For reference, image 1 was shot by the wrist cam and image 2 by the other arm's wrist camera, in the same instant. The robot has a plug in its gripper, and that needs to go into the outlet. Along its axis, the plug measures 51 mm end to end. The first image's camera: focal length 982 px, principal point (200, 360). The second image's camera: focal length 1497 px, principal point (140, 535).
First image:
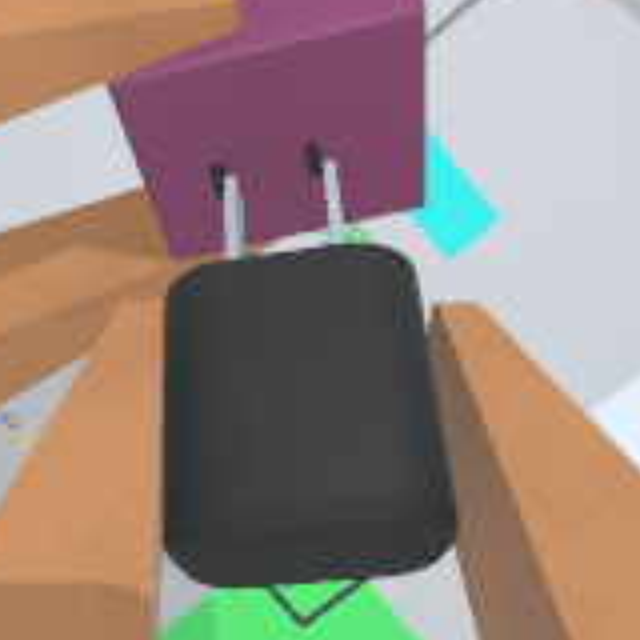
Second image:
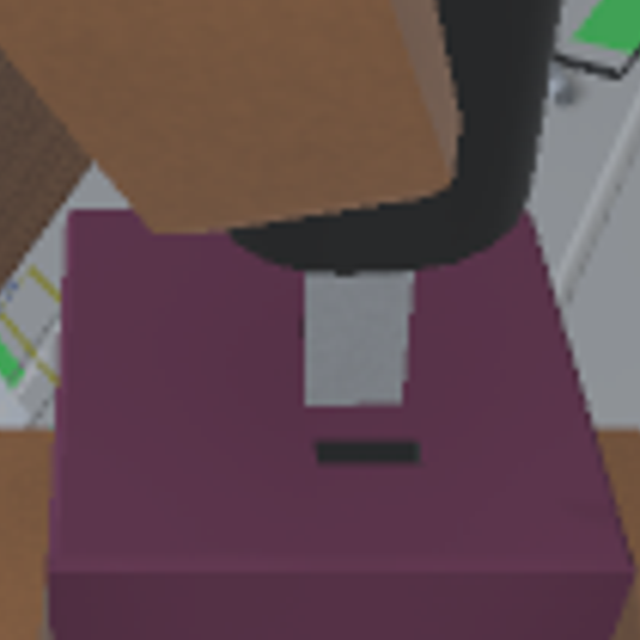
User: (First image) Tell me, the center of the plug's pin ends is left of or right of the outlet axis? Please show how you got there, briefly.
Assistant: Tip at (281, 183), outlet at (267, 170)
Gap along the axis ≈ 3.7 mm
Pushed straight in, it lands at (277, 161)
Its miss has a component of 11.7 px right
Scale that way ≈ 7.61 px/mm
Offset = 11.7 / 7.61 = 1.5 mm
Answer: Right
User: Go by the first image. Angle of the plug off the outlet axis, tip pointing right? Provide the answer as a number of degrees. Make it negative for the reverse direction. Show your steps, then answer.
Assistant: Tip at (281, 183)
50 mm back along its center line: (309, 542)
If it were straight, that would be at (358, 550)
The difference has a component of 46.1 px left
At about 9.82 px/mm, that's 46.1 / 9.82 = 4.7 mm
Its tail end leans asin(4.7 / 50) = 5° that way, so its tip points right
Answer: 5
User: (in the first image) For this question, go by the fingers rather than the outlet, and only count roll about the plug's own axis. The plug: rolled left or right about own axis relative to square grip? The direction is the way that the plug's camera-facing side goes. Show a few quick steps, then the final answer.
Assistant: Across its tip, its midline runs from (227, 191) to (336, 175)
Square in the fingers, that would run from (227, 183) to (336, 183)
So it's rolled about 12° left
Answer: Left
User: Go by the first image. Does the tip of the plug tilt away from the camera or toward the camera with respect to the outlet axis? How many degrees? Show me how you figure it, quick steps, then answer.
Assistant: If it were straight, the plug would be seen about 50° from end-on
It's seen about 46° from end-on
Its tail end leans 50 - 46 = 4° toward the camera, so its tip points away from the camera
Answer: Away, 4°
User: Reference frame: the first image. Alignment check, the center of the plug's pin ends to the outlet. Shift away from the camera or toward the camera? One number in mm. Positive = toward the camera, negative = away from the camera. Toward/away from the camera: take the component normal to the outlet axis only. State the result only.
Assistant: -1.2
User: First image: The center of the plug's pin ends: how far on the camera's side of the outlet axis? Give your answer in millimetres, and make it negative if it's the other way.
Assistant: 1.2
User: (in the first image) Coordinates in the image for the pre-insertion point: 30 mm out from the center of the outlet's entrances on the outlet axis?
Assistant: (305, 363)
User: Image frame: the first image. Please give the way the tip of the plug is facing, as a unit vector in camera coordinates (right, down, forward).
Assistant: [-0.01, -0.83, 0.56]
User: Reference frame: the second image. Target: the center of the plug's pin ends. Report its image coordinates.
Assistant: (343, 330)
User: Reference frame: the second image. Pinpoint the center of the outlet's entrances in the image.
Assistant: (358, 386)
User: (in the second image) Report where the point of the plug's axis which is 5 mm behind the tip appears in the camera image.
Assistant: (346, 276)
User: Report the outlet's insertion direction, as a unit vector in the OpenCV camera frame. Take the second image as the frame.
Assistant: [0.00, 0.67, 0.74]
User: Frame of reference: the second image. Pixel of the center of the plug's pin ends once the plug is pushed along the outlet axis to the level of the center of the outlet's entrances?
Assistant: (338, 371)
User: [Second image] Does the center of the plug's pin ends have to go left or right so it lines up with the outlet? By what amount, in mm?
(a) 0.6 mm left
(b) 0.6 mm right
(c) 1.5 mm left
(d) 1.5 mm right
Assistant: d
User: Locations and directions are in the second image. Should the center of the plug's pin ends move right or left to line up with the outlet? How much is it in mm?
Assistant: Right, 1.5 mm
